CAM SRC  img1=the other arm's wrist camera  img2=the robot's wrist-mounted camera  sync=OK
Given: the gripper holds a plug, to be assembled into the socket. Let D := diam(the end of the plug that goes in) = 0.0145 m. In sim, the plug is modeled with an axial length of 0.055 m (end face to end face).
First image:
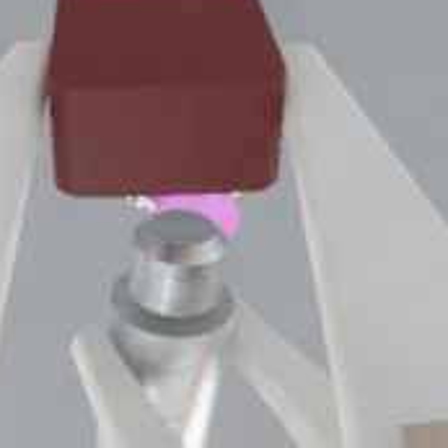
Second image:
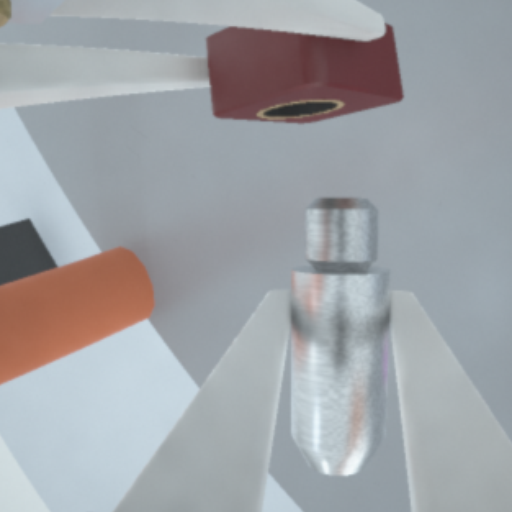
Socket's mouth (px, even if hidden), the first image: [147, 134]
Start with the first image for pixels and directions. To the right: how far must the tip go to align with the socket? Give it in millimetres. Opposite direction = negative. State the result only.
-5.0
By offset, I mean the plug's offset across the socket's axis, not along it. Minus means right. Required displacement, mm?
5.0 mm
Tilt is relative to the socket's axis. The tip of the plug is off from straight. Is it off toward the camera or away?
away
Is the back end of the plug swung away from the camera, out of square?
No
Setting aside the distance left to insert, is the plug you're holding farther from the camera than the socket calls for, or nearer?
Farther
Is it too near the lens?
No
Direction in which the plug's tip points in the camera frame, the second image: [0.01, -1.00, 0.03]
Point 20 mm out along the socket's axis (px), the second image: [313, 208]
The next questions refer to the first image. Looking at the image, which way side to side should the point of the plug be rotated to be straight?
Left
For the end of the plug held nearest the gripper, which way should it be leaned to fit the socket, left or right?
right
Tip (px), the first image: [182, 226]
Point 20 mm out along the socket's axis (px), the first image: [148, 246]
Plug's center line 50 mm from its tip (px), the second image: [338, 439]
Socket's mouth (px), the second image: [300, 109]
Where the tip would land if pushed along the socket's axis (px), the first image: [184, 122]
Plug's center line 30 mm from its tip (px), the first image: [162, 371]
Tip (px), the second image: [341, 198]
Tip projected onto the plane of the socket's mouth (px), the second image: [329, 105]
